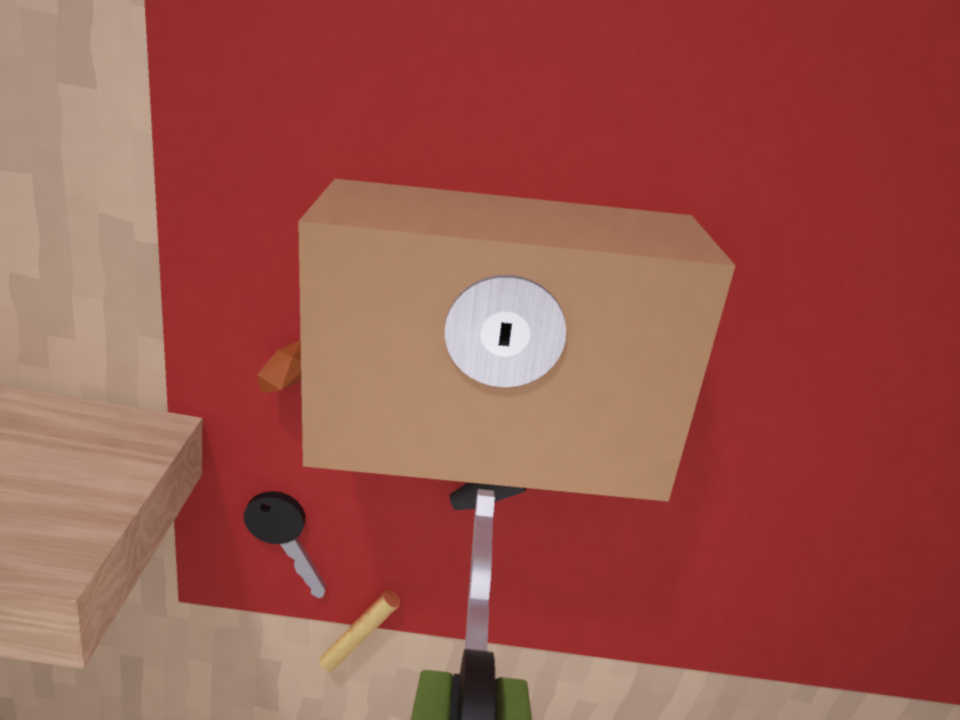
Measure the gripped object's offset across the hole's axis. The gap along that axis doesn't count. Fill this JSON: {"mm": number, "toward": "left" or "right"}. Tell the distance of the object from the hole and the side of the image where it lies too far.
{"mm": 4, "toward": "left"}
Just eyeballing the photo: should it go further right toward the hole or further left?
It should go further right.
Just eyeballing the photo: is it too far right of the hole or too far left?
It's too far left.
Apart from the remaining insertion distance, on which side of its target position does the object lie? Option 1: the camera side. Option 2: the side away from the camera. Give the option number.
1
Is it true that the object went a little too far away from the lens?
No
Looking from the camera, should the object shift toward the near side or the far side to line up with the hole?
Far side
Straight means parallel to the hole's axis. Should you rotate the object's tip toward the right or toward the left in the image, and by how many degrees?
Toward the left, 2°
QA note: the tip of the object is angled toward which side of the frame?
Right
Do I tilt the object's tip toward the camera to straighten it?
No.
